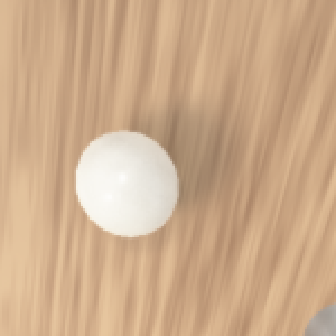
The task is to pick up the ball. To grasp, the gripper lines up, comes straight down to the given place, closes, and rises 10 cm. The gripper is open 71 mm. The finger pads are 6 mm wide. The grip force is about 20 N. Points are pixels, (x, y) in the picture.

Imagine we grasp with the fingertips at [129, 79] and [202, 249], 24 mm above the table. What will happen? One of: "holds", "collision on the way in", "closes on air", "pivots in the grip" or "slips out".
slips out
